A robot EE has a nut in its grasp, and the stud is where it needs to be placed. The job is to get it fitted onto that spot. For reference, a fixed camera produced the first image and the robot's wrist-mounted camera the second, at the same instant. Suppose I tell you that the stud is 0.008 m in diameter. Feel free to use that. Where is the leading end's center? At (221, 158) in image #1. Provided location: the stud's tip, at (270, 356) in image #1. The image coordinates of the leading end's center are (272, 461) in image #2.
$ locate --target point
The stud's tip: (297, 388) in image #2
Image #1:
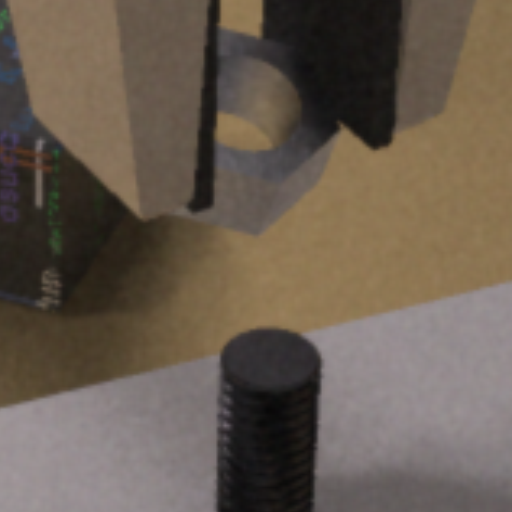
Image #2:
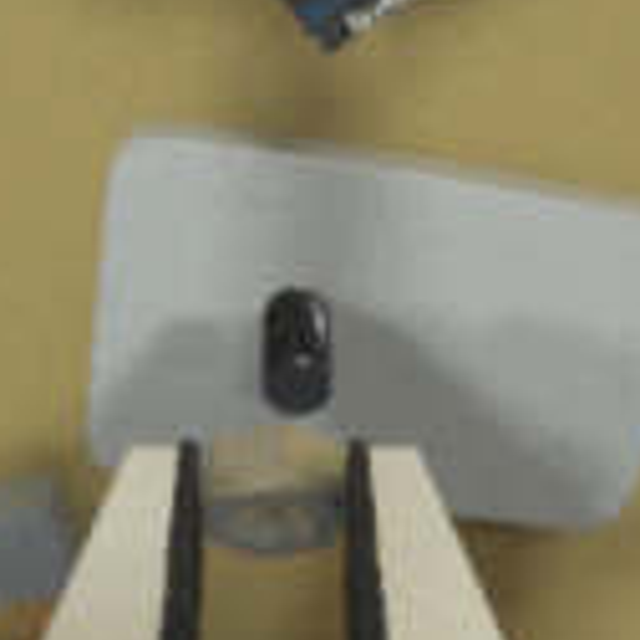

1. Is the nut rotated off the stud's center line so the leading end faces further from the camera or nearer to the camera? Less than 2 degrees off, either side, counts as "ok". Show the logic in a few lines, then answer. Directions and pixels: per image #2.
If it were straight, the nut would be seen about 38° from end-on
It's seen about 60° from end-on
Its tail end leans 60 - 38 = 22° further from the camera, so its leading end points nearer to the camera
=> Nearer

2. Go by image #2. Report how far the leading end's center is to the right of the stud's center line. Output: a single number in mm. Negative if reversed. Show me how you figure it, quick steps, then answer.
Leading end at (272, 461), stud at (297, 388)
Gap along the axis ≈ 17.1 mm
Pushed straight on, it lands at (272, 361)
Its miss has a component of 24.5 px to the left
Scale that way ≈ 9.34 px/mm
Offset = 24.5 / 9.34 = 2.6 mm
=> -2.6

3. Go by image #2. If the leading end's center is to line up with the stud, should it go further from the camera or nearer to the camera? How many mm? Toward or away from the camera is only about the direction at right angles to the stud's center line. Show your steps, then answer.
Image #2: leading end at (272, 461), stud at (297, 388)
Image #1: leading end at (221, 158), stud at (270, 356)
Let g be the gap along the axis, d the offset away from image #2's camera, and s the offset to the right in image #2
s ≈ -2.6 mm
In image #2 it looks 6.8 mm out along the axis: 0.57 g + 0.82 d + 0.01 s = 6.8
In image #1 it looks 14.3 mm out along the axis: 0.79 g - 0.5 d + 0.36 s = 14.3
Solving: g = 17.1 mm, d = -3.5 mm
=> Further, 3.5 mm

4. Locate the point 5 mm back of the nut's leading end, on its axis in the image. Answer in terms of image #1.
(237, 117)

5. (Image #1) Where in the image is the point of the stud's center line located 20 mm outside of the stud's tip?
(280, 138)

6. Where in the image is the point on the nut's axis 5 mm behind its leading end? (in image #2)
(273, 507)

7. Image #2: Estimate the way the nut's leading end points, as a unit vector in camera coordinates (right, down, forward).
[-0.01, -0.90, 0.44]

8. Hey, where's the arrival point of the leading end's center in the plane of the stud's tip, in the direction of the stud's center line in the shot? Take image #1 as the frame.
(215, 342)
